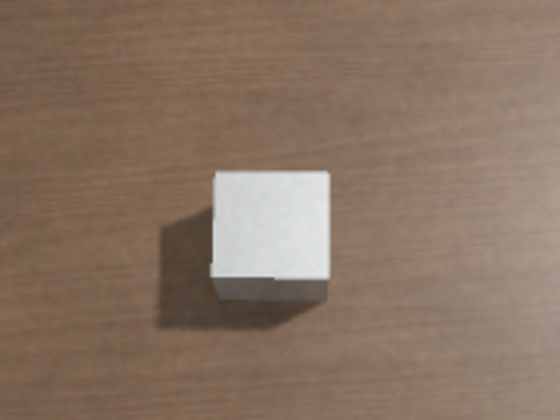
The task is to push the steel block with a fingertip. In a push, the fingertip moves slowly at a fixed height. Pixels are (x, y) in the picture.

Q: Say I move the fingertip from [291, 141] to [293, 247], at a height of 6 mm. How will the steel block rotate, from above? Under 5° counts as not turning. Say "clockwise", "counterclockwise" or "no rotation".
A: clockwise

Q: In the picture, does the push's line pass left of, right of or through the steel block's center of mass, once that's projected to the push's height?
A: Right of it

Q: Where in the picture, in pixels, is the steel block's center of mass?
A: [272, 238]

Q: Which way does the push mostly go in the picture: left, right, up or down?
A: down
